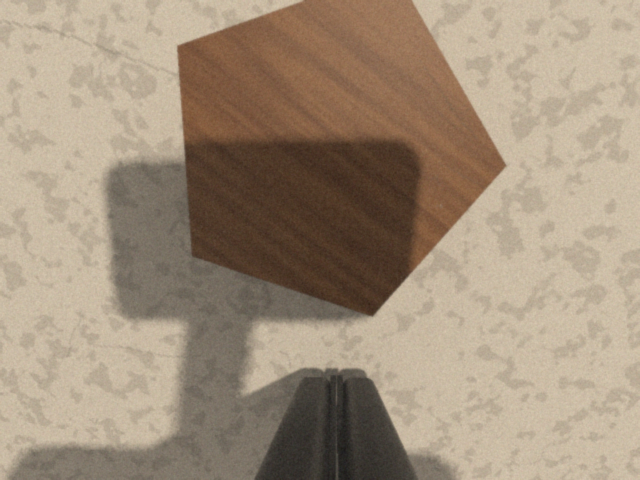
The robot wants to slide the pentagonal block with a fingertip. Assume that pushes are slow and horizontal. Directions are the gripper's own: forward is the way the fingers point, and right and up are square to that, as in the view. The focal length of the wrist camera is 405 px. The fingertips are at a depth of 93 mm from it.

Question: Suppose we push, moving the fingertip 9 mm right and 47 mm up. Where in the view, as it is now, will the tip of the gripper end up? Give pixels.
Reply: [382, 192]

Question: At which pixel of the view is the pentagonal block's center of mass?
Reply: [327, 157]

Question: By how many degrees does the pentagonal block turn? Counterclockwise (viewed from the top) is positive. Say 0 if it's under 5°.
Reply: 27
